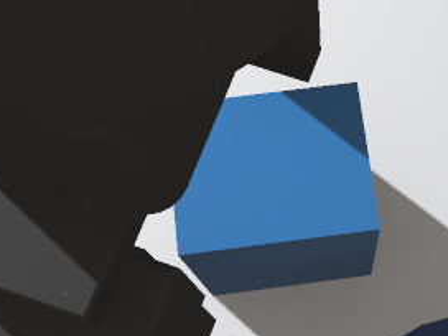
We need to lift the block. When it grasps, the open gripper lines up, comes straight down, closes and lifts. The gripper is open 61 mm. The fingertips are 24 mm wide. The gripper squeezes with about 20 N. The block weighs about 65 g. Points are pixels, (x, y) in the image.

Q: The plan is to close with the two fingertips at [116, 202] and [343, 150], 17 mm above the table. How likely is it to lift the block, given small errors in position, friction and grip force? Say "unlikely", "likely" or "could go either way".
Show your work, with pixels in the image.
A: Way in: a finger hits the block at [366, 142].
Answer: unlikely
